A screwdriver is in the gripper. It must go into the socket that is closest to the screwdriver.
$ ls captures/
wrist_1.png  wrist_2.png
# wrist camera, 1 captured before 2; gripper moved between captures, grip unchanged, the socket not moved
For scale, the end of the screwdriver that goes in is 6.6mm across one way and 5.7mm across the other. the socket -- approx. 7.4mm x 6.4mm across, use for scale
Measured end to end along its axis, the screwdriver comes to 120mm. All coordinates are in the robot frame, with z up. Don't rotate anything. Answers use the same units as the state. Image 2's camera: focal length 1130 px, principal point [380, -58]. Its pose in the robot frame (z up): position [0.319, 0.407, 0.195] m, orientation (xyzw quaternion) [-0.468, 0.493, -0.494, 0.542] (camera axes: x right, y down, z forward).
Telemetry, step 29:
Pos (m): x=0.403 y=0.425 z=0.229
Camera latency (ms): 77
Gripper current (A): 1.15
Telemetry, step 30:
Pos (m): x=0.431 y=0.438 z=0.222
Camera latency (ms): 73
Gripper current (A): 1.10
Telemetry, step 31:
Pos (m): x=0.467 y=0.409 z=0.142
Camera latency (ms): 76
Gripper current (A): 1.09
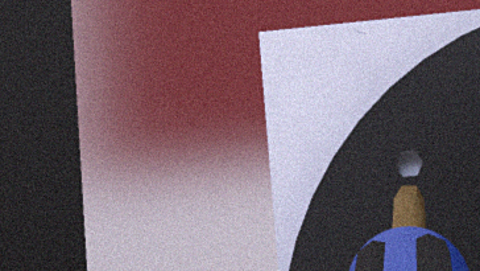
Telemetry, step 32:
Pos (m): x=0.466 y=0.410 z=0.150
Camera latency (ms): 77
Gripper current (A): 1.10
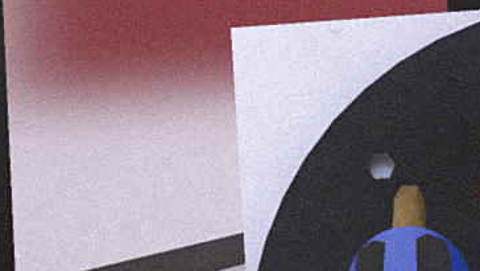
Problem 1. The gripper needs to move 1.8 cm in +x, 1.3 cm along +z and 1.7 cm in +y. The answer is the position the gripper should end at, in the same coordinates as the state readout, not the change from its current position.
x=0.484 y=0.427 z=0.163

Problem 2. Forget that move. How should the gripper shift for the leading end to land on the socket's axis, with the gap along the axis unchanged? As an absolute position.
x=0.466 y=0.417 z=0.153

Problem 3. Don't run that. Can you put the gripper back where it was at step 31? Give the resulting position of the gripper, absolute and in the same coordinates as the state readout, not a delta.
x=0.467 y=0.409 z=0.142
